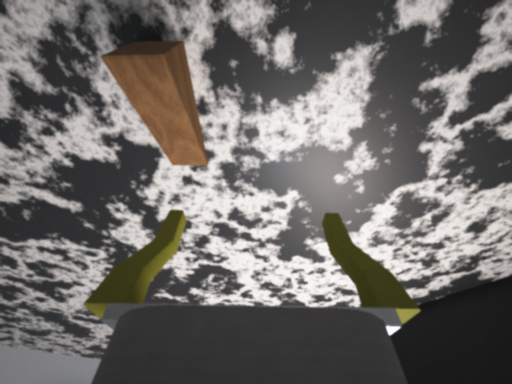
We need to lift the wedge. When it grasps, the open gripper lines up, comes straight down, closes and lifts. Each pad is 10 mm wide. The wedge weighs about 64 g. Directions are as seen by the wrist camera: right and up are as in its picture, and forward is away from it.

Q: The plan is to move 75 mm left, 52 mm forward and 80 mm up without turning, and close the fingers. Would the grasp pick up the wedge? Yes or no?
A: Yes
